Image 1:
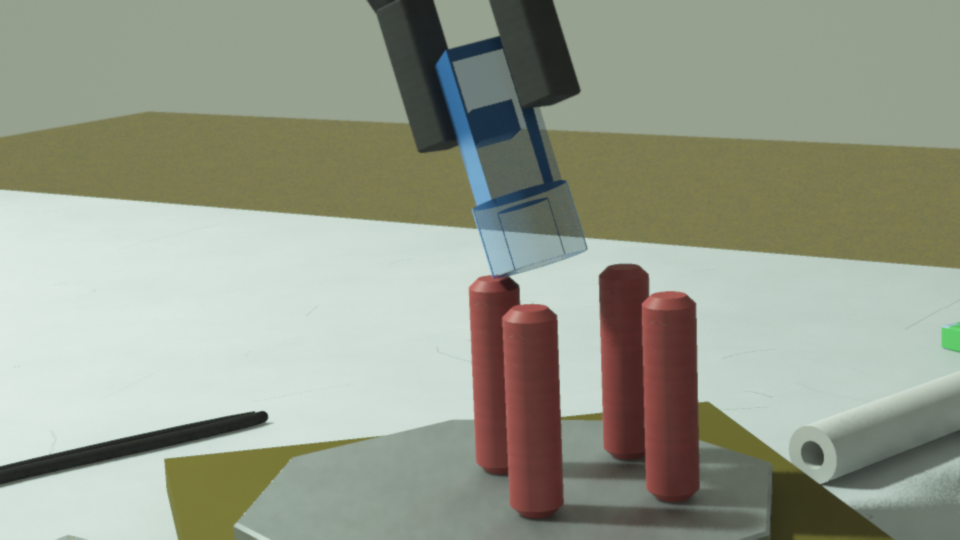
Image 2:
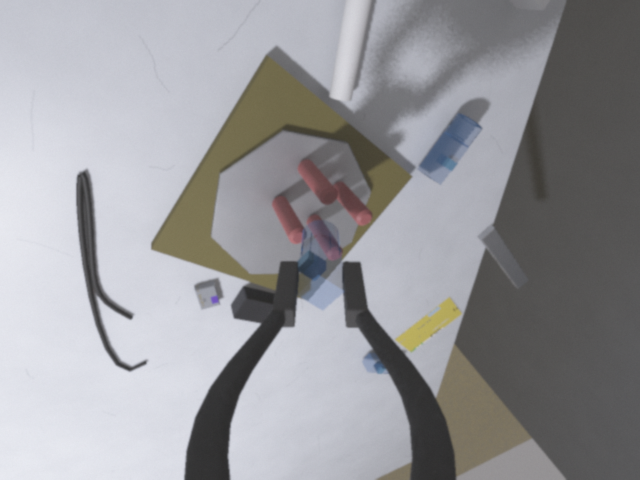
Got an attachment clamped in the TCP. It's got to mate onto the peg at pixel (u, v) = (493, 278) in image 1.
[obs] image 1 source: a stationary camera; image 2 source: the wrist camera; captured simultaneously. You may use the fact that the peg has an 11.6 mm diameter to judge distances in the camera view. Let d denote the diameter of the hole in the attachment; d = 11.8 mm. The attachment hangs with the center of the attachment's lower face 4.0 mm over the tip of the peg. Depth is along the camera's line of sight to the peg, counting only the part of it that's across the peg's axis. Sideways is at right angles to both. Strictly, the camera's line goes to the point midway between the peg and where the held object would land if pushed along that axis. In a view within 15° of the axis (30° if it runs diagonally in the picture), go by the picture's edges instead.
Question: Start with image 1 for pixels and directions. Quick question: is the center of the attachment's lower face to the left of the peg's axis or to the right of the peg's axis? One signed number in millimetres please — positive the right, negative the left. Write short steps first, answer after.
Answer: Leading end at (540, 264), peg at (493, 278)
Gap along the axis ≈ 4.0 mm
Pushed straight on, it lands at (541, 282)
Its miss has a component of 47.4 px to the right
Scale that way ≈ 4.48 px/mm
Offset = 47.4 / 4.48 = 10.6 mm
=> +10.6

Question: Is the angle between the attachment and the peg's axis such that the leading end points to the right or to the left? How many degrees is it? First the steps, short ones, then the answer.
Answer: Leading end at (540, 264)
50 mm back along its center line: (475, 50)
If it were straight, that would be at (532, 37)
The difference has a component of 58.1 px to the left
At about 4.56 px/mm, that's 58.1 / 4.56 = 12.7 mm
Its back end leans asin(12.7 / 50) = 15° that way, so its leading end points to the right
=> right, 15 degrees

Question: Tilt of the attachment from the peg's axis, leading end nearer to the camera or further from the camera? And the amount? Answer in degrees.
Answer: nearer, 15 degrees

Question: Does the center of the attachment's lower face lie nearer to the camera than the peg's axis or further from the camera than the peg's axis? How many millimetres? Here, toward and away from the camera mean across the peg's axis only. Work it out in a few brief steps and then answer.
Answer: Image 1: leading end at (540, 264), peg at (493, 278)
Image 2: leading end at (320, 235), peg at (299, 237)
Let g be the gap along the axis, d the offset away from image 1's camera, and s the offset to the right in image 1
s ≈ 10.6 mm
In image 1 it looks 2.6 mm out along the axis: 0.98 g + 0.21 d = 2.6
In image 2 it looks 5.0 mm out along the axis: 0.64 g - 0.74 d - 0.2 s = 5.0
Solving: g = 4.0 mm, d = -6.2 mm
=> nearer, 6.2 mm

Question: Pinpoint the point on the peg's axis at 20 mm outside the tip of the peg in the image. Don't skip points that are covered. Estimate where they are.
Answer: (490, 190)

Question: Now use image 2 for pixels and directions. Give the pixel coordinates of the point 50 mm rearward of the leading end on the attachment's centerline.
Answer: (320, 292)

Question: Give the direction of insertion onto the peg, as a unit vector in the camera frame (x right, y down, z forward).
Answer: [-0.35, -0.56, 0.75]

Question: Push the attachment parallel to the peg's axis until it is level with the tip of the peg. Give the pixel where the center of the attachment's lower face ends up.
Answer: (318, 231)

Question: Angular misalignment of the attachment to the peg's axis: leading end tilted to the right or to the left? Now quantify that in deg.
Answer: right, 18 degrees

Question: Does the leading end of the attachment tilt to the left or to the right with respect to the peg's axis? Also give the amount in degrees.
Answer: right, 18 degrees

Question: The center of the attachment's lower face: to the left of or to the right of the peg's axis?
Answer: right

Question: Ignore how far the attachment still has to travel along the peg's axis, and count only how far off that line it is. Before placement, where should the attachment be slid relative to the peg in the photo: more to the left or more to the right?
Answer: It should be slid more to the left.
